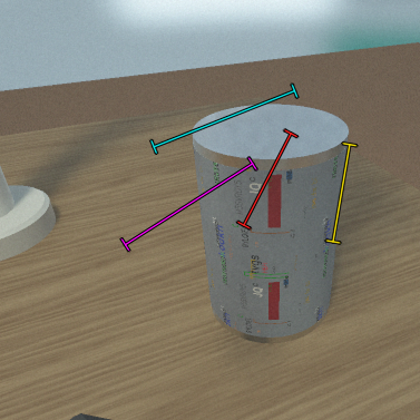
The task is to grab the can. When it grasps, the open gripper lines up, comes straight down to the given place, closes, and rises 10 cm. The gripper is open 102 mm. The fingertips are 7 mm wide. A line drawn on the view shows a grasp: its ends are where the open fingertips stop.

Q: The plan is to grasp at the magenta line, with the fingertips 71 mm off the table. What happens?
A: A finger catches its edge, and pushes it aside.
